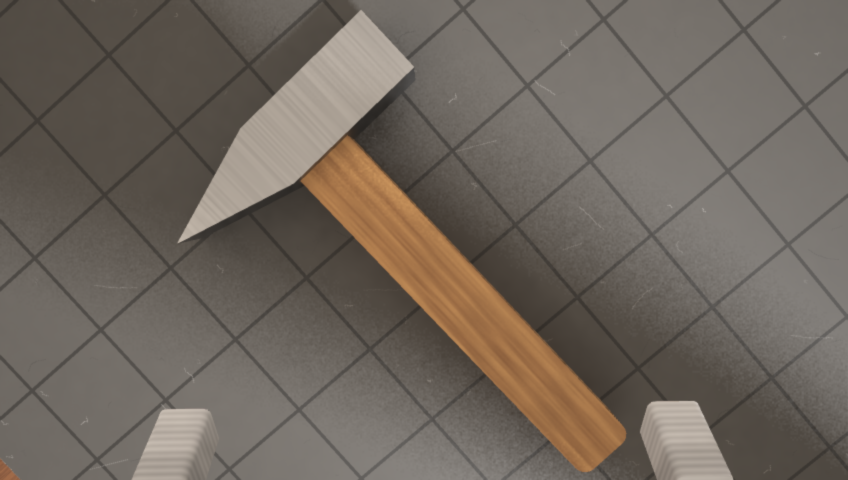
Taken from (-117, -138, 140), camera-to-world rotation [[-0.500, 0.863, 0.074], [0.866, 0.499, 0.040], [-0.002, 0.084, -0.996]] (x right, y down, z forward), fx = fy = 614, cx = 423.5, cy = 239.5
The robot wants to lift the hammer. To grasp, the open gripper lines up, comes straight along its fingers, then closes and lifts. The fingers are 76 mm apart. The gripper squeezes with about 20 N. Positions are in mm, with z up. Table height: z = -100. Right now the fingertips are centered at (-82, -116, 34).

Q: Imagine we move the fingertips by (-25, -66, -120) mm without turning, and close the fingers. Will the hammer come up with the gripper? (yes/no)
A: no

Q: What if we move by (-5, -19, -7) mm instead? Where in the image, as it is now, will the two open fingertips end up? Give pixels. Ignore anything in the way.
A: (150, 335) and (555, 328)

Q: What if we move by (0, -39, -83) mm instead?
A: (196, 260) and (440, 256)

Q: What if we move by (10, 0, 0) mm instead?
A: (188, 471) and (612, 464)
